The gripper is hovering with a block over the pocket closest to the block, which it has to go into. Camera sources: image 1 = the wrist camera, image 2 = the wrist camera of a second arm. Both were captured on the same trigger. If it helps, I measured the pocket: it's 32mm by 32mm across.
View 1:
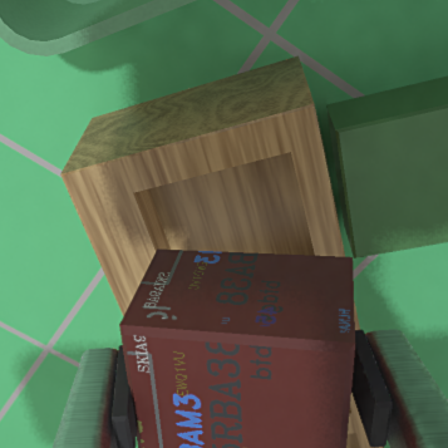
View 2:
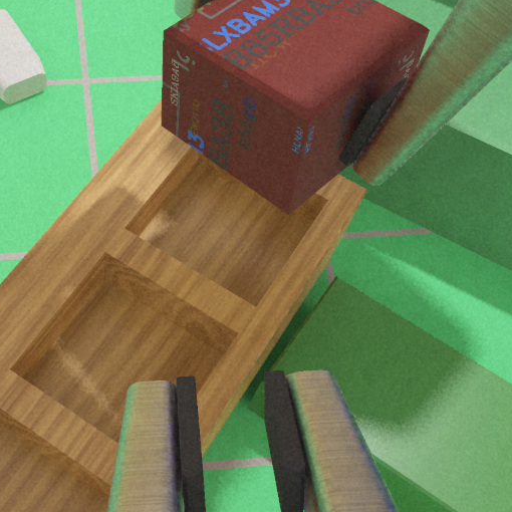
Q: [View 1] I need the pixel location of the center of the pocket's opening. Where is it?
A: (230, 240)
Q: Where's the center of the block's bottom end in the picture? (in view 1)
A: (253, 327)
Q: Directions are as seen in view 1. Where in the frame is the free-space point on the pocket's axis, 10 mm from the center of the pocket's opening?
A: (229, 267)
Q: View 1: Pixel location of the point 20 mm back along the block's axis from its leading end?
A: (236, 413)
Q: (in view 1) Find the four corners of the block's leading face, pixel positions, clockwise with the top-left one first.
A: (164, 251), (345, 259), (336, 399), (177, 383)
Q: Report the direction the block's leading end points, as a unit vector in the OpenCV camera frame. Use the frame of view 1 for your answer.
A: [0.26, -0.51, 0.82]
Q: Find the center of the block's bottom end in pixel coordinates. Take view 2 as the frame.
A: (277, 129)
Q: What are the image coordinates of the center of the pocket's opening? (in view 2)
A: (228, 213)
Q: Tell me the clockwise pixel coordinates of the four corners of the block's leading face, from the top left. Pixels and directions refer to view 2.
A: (168, 129), (268, 59), (387, 130), (286, 212)
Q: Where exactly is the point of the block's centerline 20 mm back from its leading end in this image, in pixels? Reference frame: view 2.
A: (294, 37)
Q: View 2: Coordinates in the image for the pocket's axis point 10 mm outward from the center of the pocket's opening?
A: (236, 186)
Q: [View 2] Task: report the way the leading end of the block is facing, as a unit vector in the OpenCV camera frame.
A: [0.03, 0.59, 0.81]
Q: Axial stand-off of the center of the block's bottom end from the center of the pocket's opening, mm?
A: 31 mm
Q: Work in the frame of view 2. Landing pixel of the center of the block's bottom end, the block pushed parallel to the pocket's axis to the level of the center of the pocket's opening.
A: (246, 221)
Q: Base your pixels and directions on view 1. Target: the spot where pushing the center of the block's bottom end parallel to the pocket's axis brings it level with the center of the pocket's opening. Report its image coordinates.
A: (249, 234)
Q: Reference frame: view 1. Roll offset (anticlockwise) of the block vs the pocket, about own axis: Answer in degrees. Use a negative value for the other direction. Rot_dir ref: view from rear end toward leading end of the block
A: -13
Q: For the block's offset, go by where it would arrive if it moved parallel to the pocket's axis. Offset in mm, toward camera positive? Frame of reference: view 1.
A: 2 mm
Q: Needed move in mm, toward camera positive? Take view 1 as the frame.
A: -2 mm
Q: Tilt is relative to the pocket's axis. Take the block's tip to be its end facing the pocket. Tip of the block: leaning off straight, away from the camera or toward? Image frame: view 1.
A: Away
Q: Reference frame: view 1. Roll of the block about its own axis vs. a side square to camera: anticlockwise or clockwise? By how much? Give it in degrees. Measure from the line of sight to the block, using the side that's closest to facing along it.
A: anticlockwise, 10 degrees
